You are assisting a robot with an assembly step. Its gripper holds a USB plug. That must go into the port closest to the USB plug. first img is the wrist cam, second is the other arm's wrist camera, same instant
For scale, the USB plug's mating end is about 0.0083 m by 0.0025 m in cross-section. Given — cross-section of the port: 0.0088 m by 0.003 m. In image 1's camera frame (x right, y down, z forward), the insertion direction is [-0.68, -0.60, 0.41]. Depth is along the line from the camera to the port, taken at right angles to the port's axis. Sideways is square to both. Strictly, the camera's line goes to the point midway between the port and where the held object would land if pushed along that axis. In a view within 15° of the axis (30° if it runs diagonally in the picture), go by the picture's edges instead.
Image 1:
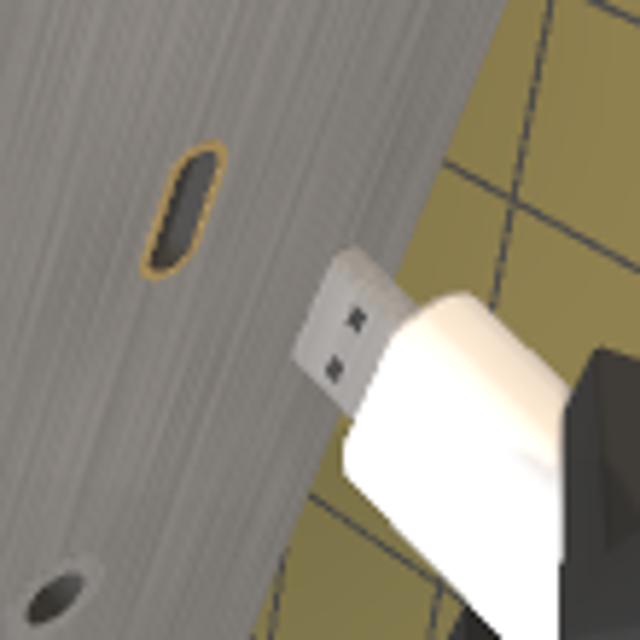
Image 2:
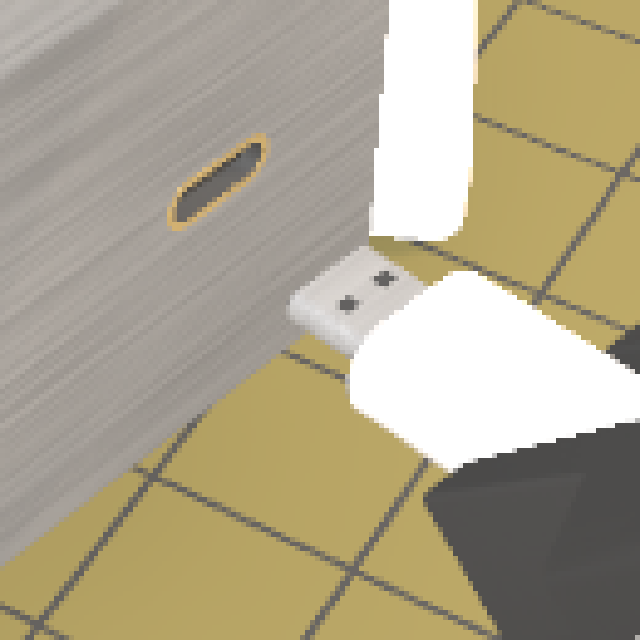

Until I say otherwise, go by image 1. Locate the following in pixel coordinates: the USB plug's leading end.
(324, 302)
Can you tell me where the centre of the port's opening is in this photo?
(183, 211)
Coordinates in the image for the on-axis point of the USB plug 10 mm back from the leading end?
(440, 418)
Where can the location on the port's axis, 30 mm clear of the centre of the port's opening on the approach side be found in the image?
(540, 565)
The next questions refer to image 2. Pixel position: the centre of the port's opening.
(218, 181)
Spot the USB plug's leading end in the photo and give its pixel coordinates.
(325, 280)
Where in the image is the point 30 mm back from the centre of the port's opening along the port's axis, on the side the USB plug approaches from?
(583, 422)
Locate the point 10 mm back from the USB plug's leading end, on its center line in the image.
(445, 359)
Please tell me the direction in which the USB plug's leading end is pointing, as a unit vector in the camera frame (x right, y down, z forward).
[-0.67, -0.39, 0.63]
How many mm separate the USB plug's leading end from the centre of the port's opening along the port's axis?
9 mm
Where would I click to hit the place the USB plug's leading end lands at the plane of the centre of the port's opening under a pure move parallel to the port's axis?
(218, 209)
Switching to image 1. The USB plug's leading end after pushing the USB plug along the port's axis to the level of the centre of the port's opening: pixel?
(219, 200)
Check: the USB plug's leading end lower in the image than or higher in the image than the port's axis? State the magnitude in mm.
2 mm higher
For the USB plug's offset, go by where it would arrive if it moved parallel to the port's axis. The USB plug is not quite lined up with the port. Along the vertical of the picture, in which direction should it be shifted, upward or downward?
Downward
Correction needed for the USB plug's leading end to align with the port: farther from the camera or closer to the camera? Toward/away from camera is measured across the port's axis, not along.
Closer
